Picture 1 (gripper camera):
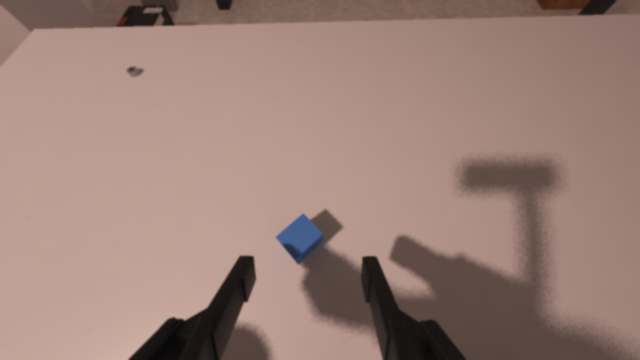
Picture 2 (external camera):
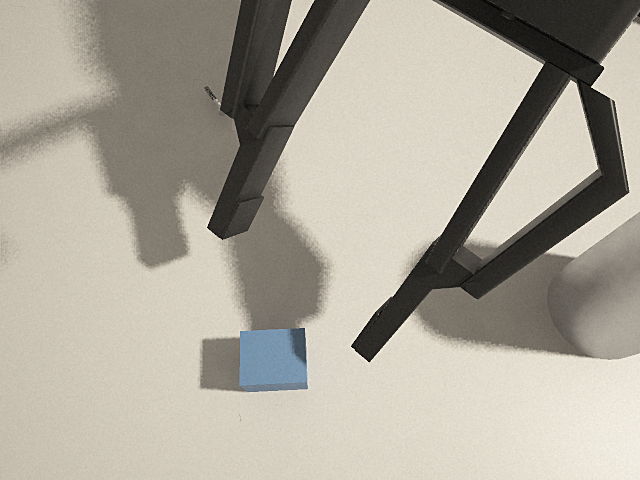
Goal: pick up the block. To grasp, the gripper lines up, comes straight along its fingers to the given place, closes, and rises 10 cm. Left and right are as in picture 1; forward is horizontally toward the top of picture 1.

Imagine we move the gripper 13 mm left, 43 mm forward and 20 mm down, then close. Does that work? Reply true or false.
false

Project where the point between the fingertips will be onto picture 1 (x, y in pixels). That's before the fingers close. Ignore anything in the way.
[294, 215]

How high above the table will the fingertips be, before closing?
31 mm

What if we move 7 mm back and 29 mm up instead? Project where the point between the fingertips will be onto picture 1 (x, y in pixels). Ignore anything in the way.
[304, 275]

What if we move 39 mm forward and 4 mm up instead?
[309, 210]

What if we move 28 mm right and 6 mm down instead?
[349, 268]

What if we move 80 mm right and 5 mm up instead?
[430, 267]

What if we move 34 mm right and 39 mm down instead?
[352, 273]

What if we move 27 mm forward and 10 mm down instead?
[309, 231]

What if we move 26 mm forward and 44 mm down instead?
[311, 243]
